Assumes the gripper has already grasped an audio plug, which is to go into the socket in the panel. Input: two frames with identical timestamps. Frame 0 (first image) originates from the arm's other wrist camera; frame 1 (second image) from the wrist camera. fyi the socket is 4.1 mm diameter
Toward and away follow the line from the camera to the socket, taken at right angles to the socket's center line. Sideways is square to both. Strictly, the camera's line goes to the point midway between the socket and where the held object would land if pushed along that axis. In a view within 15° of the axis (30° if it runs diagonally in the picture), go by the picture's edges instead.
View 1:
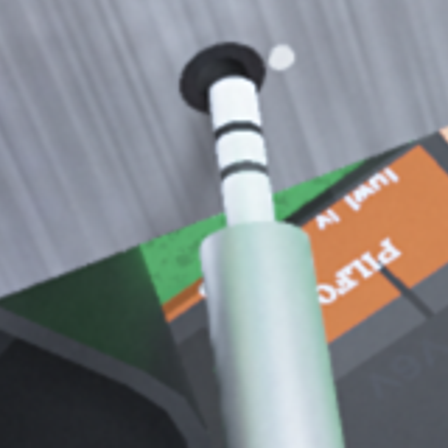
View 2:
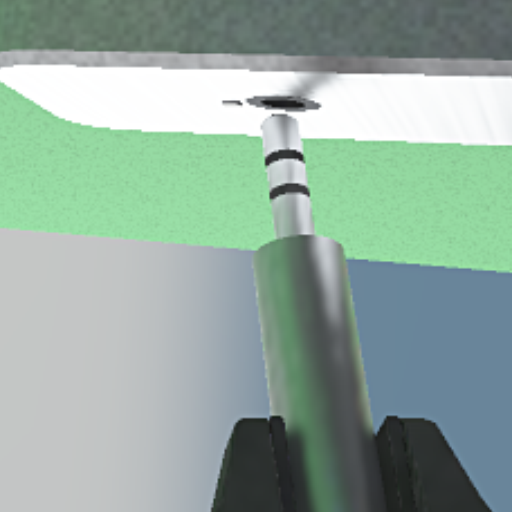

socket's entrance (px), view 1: [222, 78]
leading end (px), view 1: [231, 85]
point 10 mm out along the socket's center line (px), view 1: [259, 156]
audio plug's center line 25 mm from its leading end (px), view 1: [275, 388]
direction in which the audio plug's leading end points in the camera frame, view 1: [0.00, -0.80, 0.60]
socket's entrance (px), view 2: [283, 103]
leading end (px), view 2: [278, 119]
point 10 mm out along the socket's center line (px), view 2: [276, 210]
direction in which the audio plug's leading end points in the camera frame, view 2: [0.00, -0.80, 0.60]
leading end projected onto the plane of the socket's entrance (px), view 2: [279, 103]
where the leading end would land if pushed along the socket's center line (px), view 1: [225, 74]
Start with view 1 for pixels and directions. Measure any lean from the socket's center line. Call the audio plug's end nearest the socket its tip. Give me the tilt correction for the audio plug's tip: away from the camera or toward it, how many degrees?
Away from the camera, 17°
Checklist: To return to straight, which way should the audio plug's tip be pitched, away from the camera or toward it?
The tip should be pitched 17° away from the camera.
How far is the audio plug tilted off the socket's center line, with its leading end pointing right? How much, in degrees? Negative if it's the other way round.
+15
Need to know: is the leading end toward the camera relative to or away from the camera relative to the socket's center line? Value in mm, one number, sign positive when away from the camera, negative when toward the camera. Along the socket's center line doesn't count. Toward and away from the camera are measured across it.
0
